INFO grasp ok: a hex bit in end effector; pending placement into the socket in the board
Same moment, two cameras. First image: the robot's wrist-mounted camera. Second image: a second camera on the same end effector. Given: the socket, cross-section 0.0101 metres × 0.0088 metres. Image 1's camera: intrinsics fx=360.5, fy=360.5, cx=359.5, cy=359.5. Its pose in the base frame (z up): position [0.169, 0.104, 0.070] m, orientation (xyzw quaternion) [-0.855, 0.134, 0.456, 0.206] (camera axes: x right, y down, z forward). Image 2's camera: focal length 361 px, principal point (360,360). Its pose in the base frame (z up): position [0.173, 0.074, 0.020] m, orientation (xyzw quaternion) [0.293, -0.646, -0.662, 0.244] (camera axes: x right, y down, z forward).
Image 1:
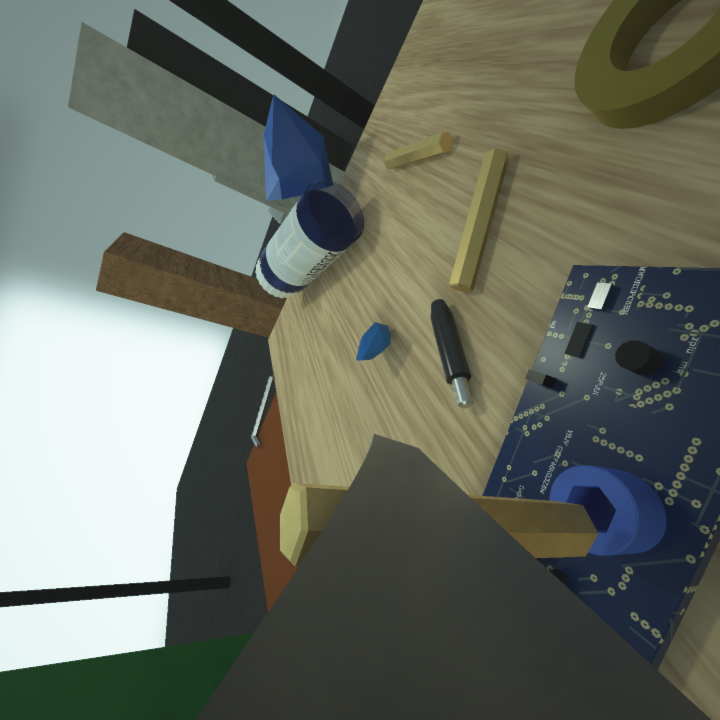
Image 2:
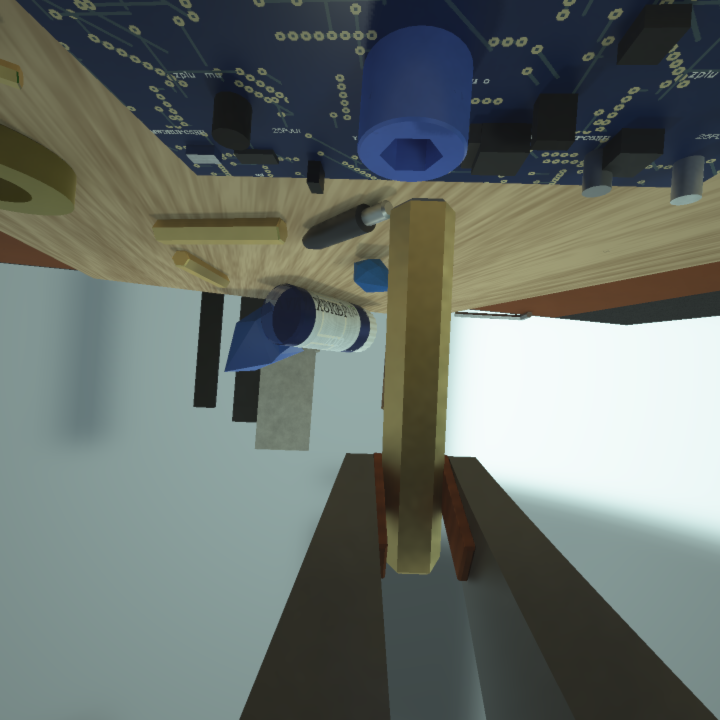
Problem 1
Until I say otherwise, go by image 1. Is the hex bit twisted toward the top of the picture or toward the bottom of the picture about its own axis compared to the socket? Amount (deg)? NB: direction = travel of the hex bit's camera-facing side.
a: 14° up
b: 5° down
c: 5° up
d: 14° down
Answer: b
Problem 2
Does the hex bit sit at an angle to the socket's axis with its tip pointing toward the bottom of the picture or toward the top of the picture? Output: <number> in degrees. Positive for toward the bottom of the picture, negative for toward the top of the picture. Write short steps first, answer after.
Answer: Tip at (572,527)
50 mm back along its center line: (327,522)
If it were straight, that would be at (343,528)
The difference has a component of 4.7 px toward the top of the picture
At about 8.98 px/mm, that's 4.7 / 8.98 = 0.5 mm
Its rear end leans asin(0.5 / 50) = 1° that way, so its tip points toward the bottom of the picture
=> 1
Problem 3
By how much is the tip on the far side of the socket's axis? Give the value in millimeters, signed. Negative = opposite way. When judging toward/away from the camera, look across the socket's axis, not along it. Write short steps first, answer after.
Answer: Image 1: tip at (572,527), socket at (588,508)
Image 2: tip at (423,207), socket at (411,155)
Let g be the gap along the axis, d the offset away from image 1's camera, and s the offset downward in image 1
s ≈ 3.5 mm
In image 1 it looks 3.1 mm out along the axis: 0.44 g + 0.9 d - 0.04 s = 3.1
In image 2 it looks 6.7 mm out along the axis: 0.87 g + 0.42 d - 0.27 s = 6.7
Solving: g = 9.2 mm, d = -0.9 mm
=> -0.9
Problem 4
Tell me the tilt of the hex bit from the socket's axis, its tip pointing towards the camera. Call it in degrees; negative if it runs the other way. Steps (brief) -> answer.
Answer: Tip at (572,527)
50 mm back along its center line: (327,522)
If it were straight, that would be at (343,528)
The difference has a component of 16.8 px further from the camera
At about 4.06 px/mm, that's 16.8 / 4.06 = 4.1 mm
Its rear end leans asin(4.1 / 50) = 5° that way, so its tip points nearer to the camera
=> 5
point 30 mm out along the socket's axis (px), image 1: (494,503)
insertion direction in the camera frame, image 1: [0.84, 0.23, 0.50]
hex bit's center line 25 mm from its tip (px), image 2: (416,372)
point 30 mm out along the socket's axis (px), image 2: (397,343)
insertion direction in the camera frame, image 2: [0.07, -1.00, 0.01]
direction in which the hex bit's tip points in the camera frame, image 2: [0.03, -1.00, -0.07]
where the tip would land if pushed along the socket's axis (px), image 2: (427,145)
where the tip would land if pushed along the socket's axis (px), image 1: (598,527)
